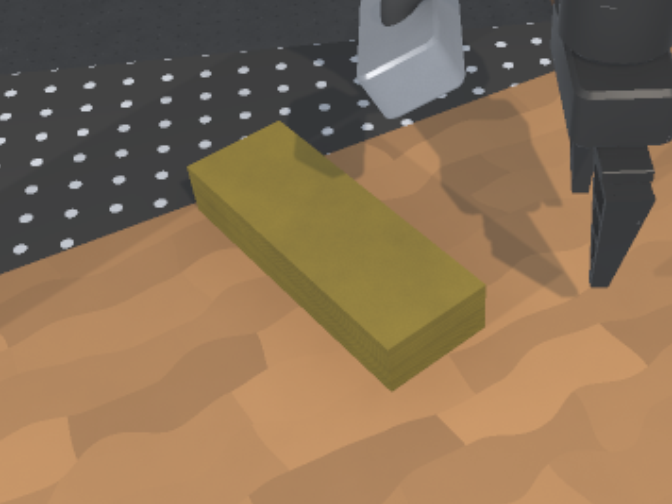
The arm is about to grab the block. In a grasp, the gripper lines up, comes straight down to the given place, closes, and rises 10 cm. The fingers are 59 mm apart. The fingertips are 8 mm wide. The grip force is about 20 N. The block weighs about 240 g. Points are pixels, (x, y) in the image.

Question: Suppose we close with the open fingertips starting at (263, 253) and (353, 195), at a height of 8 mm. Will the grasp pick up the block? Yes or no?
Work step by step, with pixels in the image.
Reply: Way in: a finger hits the block at (245, 220).
Answer: No
